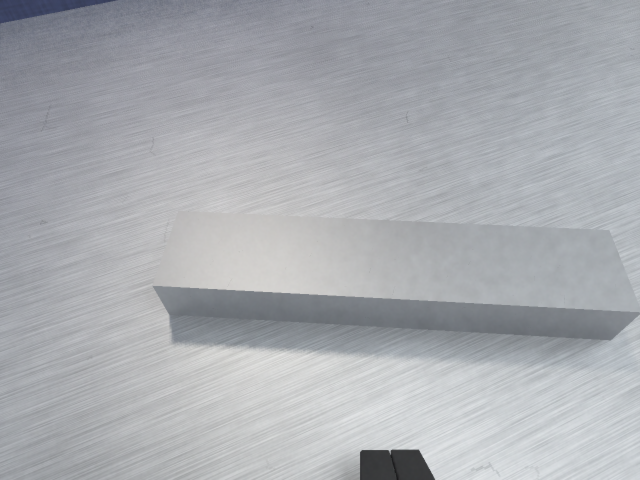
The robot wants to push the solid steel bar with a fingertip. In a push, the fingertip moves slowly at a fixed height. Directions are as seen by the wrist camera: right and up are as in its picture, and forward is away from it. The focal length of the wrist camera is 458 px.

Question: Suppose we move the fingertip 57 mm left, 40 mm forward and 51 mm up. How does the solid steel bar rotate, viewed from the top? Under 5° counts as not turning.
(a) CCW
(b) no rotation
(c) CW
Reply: c

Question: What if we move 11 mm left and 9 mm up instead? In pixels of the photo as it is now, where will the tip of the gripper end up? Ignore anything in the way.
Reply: (347, 436)
